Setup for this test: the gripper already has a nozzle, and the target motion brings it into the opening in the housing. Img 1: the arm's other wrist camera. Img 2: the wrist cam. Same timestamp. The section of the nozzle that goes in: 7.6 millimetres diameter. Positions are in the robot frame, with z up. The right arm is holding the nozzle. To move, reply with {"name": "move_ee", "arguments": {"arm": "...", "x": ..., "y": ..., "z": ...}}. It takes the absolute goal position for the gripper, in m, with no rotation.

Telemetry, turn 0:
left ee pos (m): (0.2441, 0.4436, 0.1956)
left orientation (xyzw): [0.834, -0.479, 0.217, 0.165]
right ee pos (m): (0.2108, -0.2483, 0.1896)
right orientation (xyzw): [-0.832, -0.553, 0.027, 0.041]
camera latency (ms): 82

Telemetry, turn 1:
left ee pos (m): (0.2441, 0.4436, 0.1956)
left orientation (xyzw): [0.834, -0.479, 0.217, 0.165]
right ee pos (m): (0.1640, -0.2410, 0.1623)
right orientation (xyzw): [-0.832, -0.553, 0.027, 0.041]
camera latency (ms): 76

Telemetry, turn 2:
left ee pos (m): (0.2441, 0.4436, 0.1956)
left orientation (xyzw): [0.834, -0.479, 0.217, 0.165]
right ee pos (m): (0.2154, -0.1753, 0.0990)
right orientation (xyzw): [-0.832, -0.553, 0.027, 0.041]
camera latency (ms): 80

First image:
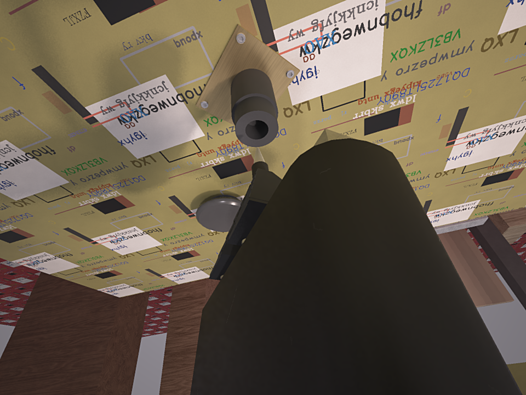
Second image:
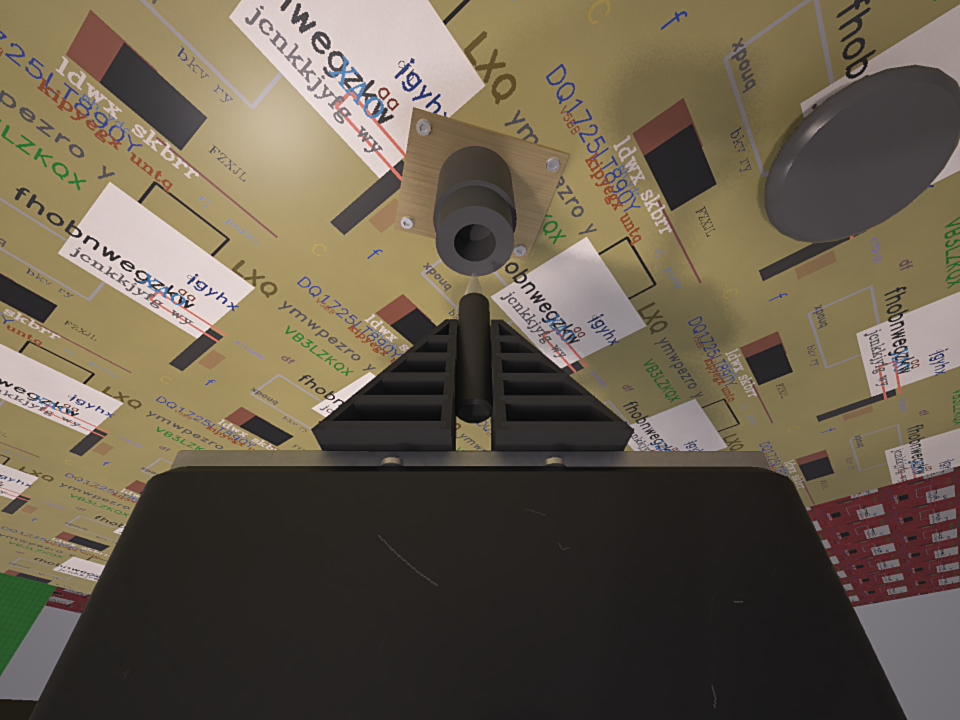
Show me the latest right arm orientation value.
[-0.832, -0.553, 0.027, 0.041]

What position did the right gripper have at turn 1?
(0.1640, -0.2410, 0.1623)

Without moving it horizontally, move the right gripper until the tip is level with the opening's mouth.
{"name": "move_ee", "arguments": {"arm": "right", "x": 0.2154, "y": -0.1753, "z": 0.0805}}
